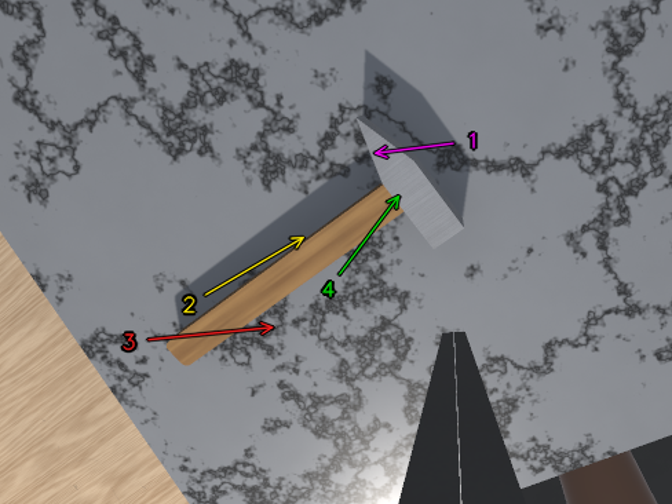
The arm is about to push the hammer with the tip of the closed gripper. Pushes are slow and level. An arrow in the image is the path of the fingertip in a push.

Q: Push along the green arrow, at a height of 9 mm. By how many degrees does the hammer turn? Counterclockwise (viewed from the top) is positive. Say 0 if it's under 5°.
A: -30
